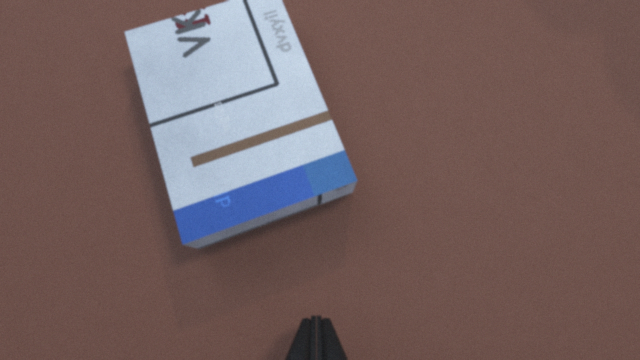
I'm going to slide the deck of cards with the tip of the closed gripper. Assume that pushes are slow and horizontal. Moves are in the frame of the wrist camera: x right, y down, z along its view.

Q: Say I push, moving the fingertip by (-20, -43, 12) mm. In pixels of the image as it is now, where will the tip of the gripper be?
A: (258, 197)

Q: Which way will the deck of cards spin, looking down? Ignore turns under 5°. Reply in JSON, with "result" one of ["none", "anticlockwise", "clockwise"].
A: {"result": "none"}
